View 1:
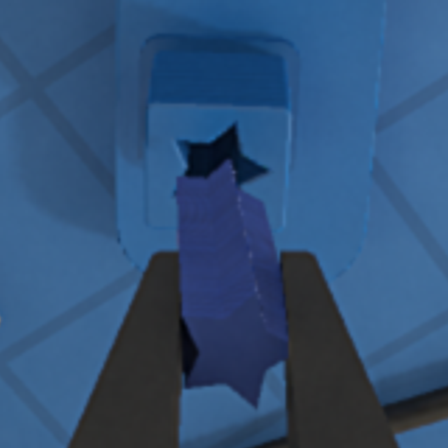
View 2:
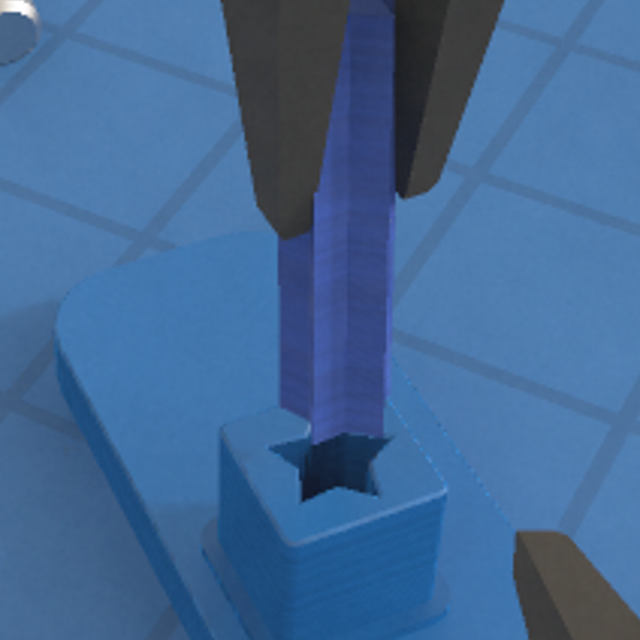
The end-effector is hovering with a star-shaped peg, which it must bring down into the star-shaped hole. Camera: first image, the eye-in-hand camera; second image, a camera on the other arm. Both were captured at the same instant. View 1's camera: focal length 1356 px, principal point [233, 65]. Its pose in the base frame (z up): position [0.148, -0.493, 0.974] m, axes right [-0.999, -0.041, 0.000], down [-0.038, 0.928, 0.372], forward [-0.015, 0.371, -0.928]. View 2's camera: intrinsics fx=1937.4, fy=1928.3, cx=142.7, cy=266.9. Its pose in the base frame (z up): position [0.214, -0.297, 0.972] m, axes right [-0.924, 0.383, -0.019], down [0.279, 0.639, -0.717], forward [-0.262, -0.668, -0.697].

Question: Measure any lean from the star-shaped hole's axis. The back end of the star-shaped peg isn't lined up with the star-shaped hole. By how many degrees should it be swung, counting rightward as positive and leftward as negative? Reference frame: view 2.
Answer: +3°

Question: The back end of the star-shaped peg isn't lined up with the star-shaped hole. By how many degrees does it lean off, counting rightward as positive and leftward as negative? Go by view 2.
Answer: -3°

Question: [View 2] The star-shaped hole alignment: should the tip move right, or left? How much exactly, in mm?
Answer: 0 mm

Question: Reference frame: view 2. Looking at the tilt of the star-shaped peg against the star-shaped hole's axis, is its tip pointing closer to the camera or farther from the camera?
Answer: Closer

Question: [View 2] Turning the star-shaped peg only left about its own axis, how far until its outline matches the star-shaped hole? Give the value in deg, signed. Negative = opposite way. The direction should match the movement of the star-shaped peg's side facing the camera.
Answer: 2

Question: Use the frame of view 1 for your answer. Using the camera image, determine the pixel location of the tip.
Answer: [215, 202]

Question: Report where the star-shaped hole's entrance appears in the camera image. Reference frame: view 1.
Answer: [216, 170]

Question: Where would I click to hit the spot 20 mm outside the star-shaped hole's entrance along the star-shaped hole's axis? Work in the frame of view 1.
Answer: [214, 245]

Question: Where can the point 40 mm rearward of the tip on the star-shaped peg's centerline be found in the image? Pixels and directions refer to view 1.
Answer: [232, 322]

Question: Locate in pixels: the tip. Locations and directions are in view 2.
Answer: [338, 412]

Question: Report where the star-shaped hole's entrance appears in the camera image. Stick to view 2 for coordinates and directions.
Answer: [332, 456]

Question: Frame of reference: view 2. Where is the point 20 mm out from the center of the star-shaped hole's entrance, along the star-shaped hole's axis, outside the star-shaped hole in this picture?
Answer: [341, 325]

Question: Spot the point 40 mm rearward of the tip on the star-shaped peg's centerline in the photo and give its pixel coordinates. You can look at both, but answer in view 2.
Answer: [342, 67]

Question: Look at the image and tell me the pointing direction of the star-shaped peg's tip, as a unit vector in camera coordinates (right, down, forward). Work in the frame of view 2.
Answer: [0.05, 0.84, 0.55]

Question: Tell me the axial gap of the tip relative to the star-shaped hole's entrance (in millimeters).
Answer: 8 mm

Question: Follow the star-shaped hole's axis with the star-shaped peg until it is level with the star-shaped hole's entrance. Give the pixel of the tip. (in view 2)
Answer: [334, 461]

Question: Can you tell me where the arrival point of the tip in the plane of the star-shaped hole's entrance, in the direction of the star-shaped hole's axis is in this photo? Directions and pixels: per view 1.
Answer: [216, 175]
